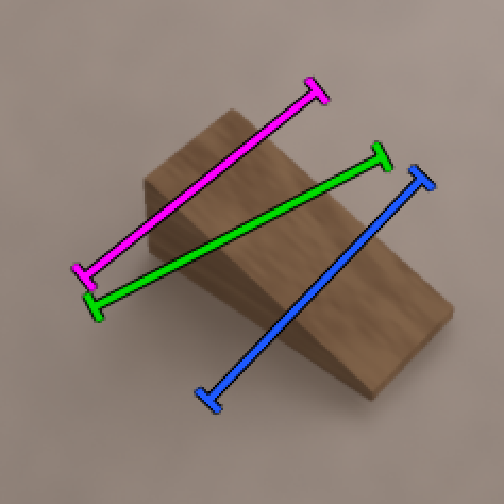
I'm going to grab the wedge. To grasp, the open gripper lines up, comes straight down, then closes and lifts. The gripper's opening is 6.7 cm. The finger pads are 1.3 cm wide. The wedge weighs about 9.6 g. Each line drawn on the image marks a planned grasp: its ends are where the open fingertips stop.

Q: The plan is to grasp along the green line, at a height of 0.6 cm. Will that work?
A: Yes.
